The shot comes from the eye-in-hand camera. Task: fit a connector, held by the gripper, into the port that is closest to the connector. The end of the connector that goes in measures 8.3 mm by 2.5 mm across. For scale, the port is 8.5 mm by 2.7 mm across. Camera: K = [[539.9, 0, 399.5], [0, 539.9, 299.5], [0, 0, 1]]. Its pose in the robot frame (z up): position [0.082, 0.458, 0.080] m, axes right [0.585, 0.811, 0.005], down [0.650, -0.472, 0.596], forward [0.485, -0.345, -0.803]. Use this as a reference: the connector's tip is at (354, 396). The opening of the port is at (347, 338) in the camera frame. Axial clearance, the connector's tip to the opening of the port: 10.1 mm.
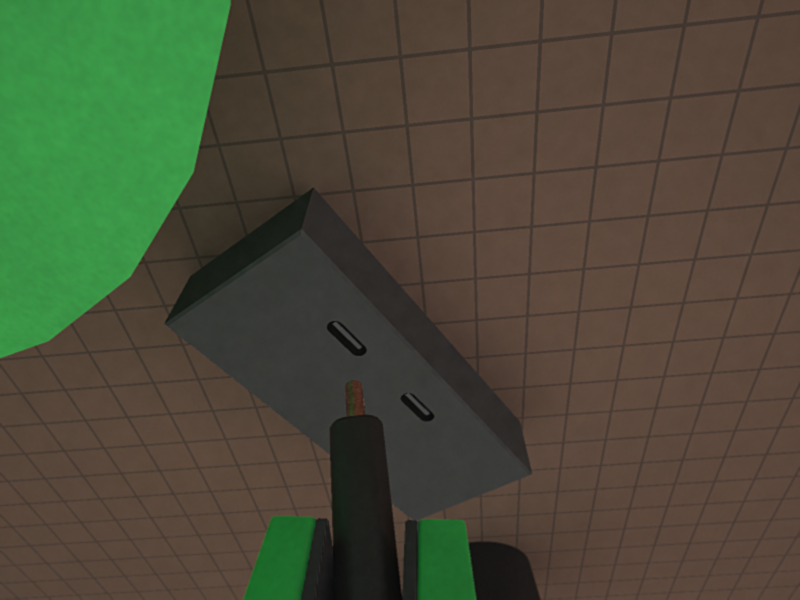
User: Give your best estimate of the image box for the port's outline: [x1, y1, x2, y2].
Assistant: [326, 321, 366, 355]
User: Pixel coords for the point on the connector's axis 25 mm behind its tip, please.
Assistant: (367, 576)
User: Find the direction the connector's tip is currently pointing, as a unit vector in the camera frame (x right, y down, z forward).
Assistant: [-0.12, -0.70, 0.70]
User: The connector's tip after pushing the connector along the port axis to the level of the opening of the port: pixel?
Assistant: (358, 350)
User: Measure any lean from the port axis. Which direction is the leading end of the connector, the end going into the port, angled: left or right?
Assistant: left
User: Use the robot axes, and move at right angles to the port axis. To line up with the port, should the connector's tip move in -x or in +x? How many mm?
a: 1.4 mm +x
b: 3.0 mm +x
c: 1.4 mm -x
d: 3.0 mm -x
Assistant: d
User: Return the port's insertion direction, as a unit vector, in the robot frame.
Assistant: [0.00, 0.00, -1.00]
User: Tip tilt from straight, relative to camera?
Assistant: 8° toward the camera.
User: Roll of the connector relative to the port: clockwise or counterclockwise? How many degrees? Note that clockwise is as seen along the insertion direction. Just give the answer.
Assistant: clockwise, 34 degrees
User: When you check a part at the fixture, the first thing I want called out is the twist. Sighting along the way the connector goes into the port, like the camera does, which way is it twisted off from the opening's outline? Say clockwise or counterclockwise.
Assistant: clockwise
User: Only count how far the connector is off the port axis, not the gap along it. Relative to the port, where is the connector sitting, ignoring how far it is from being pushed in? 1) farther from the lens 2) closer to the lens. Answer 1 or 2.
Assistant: 1
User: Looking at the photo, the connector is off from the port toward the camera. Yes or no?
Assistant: No
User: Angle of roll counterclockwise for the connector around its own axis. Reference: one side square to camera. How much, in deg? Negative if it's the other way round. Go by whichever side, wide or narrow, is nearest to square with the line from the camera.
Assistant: +2
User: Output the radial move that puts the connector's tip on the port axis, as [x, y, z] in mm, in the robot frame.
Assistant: [-3.0, 0.0, 0.0]
